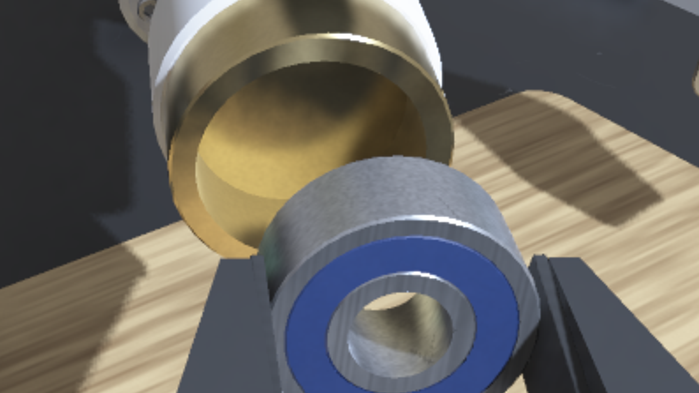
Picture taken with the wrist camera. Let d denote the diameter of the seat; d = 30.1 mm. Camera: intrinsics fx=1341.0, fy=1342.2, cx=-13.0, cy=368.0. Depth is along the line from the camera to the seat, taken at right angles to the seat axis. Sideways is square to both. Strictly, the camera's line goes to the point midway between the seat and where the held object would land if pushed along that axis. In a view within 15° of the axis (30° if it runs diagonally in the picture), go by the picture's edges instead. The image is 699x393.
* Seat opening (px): x=309, y=163
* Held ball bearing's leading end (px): x=380, y=269
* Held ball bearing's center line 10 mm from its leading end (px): x=393, y=315
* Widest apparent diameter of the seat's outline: 234 px
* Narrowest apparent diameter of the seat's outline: 189 px
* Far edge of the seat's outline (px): x=332, y=251
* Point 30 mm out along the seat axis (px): x=342, y=302
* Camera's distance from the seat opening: 18.5 cm
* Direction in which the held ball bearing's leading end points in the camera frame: [0.09, -0.57, 0.82]
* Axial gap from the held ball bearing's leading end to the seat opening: 25.1 mm
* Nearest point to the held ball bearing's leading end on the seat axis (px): x=336, y=277
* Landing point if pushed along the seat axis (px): x=348, y=156
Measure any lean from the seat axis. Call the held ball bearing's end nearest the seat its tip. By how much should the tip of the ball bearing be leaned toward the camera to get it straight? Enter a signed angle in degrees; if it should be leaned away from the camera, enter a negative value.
6°
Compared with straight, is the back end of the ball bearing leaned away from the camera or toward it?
Toward the camera
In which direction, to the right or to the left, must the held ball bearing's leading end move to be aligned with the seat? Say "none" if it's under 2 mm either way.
Left
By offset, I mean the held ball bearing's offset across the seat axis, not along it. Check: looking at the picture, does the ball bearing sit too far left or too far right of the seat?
Too far right
